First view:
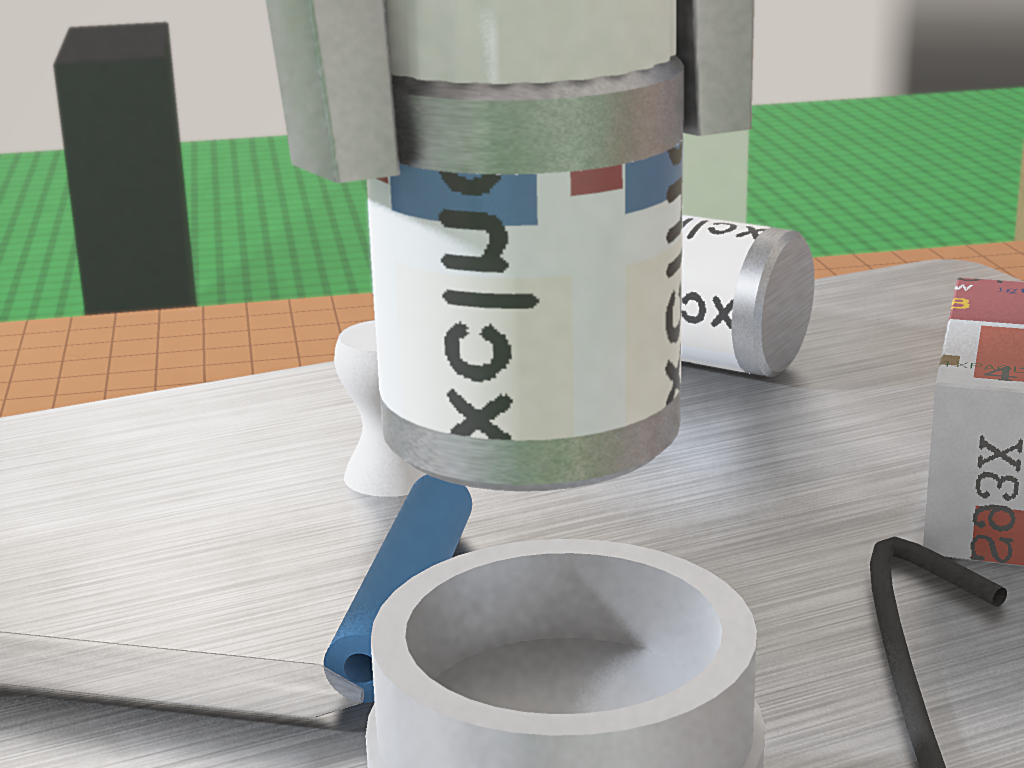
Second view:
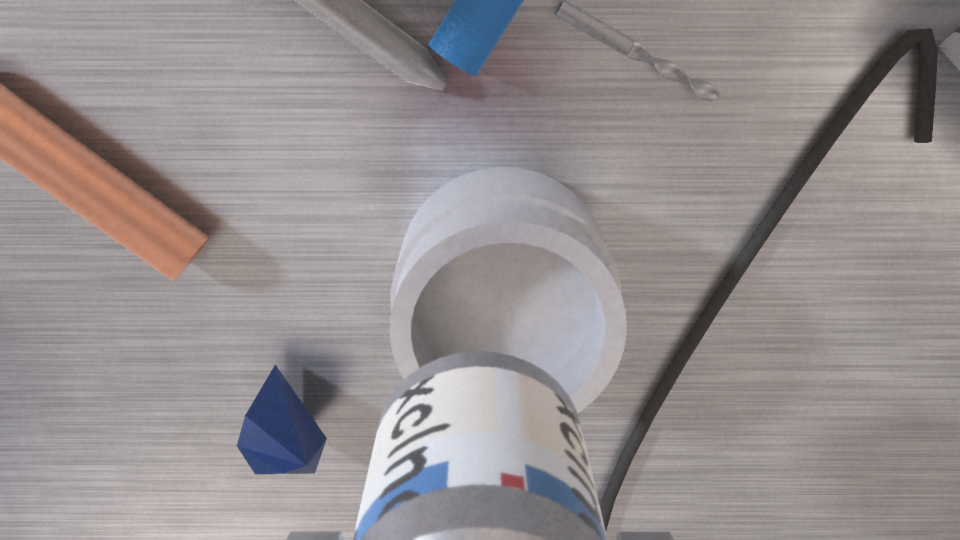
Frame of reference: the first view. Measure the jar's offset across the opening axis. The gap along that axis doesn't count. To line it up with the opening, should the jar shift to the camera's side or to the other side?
the other side

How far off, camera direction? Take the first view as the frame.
9.2 mm too close to the camera.

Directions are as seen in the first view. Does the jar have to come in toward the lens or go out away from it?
out

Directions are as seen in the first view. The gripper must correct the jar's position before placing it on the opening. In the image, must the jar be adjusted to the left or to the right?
To the right

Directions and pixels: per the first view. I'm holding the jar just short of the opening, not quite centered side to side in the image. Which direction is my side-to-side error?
Leftward.
